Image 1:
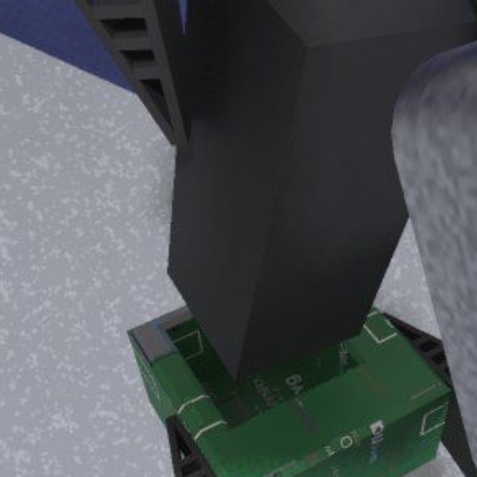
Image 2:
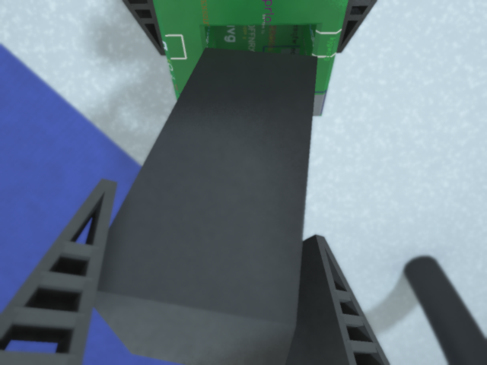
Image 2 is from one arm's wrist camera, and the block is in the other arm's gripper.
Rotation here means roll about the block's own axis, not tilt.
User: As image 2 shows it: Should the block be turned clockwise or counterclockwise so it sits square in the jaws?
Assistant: clockwise
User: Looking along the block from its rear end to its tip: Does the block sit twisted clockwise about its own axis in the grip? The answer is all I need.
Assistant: no
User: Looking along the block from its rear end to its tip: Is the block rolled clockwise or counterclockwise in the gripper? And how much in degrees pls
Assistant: counterclockwise, 31°
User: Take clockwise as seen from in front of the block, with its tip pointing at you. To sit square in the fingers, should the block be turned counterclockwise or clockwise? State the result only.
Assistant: counterclockwise
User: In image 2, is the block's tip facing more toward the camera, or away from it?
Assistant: away
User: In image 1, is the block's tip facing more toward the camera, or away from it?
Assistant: away
